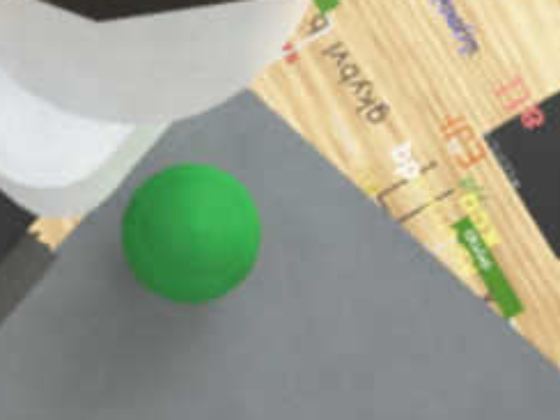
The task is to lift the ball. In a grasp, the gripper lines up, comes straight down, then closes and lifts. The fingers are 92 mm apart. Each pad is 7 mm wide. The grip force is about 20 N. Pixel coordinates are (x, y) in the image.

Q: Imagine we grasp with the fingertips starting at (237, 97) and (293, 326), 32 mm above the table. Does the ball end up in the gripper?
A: No.
